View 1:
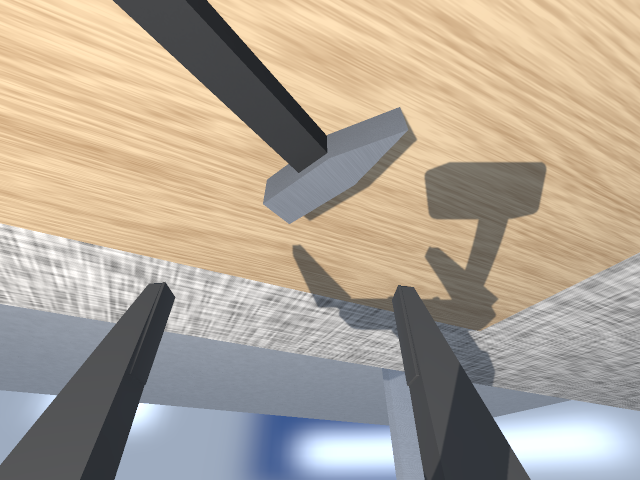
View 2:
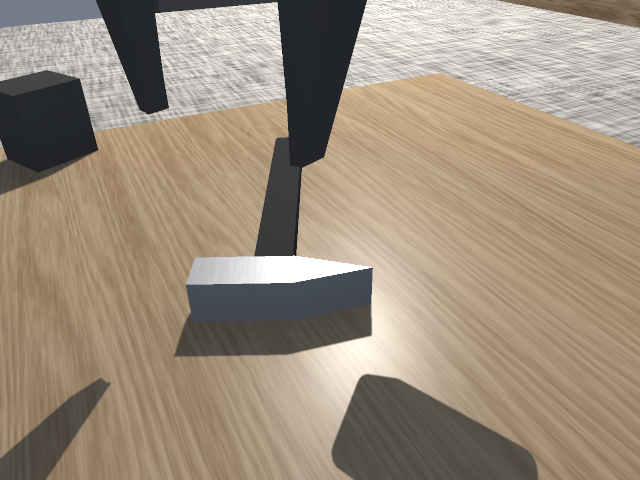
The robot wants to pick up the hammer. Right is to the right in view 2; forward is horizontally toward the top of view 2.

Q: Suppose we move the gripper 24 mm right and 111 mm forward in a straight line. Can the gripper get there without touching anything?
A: Yes.
